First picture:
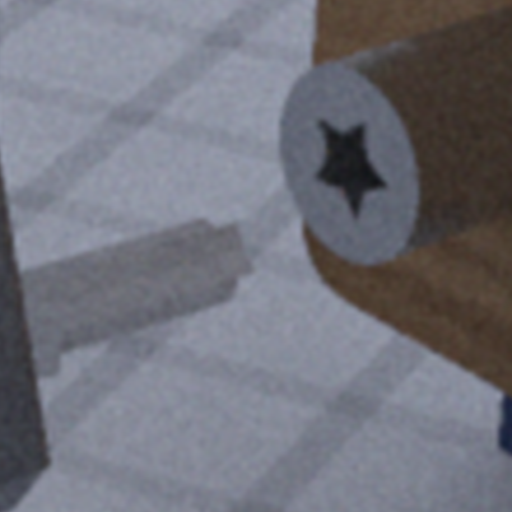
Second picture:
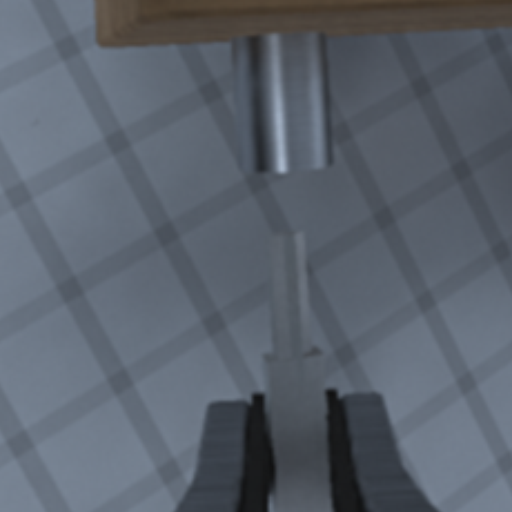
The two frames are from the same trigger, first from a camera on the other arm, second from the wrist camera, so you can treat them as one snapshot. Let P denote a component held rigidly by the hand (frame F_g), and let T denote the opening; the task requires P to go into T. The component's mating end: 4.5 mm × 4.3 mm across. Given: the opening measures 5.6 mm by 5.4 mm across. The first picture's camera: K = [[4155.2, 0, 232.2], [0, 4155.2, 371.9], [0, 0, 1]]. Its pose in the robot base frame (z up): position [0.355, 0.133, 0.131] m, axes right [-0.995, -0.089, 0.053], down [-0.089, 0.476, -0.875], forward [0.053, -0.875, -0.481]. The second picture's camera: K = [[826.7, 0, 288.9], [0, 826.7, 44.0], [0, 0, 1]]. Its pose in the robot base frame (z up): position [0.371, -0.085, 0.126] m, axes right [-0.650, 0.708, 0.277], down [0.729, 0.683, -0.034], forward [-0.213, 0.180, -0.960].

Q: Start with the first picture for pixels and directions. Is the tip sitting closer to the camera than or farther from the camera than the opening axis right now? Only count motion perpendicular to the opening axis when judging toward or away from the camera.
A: farther
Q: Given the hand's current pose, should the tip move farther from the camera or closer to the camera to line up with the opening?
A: closer
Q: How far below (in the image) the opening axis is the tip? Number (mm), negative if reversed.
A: +2.4
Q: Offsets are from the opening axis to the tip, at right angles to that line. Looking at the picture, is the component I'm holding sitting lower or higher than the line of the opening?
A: lower
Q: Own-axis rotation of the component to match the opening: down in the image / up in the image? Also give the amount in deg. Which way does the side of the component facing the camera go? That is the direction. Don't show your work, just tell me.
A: 1° down
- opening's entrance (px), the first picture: (347, 165)
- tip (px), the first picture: (227, 255)
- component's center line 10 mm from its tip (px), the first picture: (75, 301)
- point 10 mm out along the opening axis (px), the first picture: (200, 215)
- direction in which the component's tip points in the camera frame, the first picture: [0.75, -0.24, 0.61]
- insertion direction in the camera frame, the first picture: [0.75, -0.28, 0.59]
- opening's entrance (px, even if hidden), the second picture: (285, 165)
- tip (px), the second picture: (283, 233)
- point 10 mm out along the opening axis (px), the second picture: (291, 256)
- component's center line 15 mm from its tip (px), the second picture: (293, 367)
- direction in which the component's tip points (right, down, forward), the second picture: [-0.07, -1.00, 0.06]
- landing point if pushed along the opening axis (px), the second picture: (279, 163)
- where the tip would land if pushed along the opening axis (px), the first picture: (344, 214)
